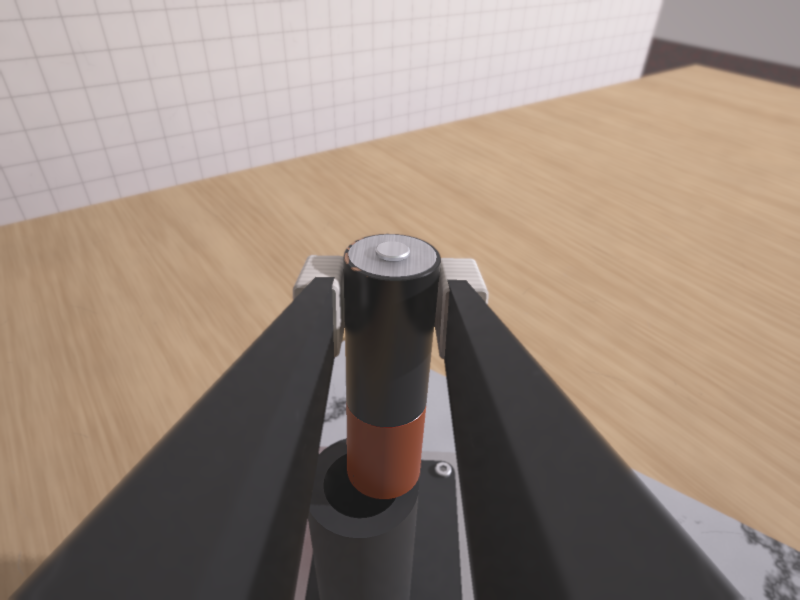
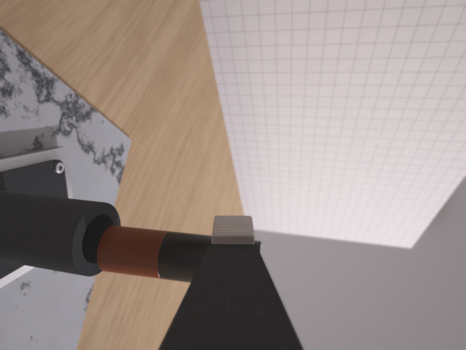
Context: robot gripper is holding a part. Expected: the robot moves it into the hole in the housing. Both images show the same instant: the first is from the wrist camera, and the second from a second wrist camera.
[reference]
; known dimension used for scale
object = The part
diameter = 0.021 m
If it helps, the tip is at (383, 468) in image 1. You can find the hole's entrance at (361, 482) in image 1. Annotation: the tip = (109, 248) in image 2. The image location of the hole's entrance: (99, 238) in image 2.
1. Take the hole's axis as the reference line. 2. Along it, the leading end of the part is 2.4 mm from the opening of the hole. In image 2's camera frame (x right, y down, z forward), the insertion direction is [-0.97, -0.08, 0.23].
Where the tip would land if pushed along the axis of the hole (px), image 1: (383, 473)
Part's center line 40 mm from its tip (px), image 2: (192, 257)
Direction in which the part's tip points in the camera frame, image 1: [-0.04, 0.84, 0.55]
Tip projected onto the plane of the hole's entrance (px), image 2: (105, 247)
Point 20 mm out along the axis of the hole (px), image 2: (139, 244)
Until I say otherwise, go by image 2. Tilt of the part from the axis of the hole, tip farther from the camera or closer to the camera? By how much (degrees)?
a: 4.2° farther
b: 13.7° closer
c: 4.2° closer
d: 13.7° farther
c
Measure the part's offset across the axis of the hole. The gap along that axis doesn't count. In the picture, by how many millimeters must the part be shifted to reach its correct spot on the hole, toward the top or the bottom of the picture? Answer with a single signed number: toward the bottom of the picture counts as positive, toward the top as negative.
-3.4 mm
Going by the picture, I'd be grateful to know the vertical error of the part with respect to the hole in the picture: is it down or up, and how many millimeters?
Down, 3.4 mm
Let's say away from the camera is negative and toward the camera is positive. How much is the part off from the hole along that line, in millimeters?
-6.0 mm
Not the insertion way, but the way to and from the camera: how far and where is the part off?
6.0 mm too far from the camera
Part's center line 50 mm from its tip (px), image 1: (389, 328)
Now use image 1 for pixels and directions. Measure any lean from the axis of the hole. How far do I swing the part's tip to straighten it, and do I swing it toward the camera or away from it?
4.3°, away from the camera
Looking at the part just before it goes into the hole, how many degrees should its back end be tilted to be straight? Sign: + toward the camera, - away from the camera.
+4.3°
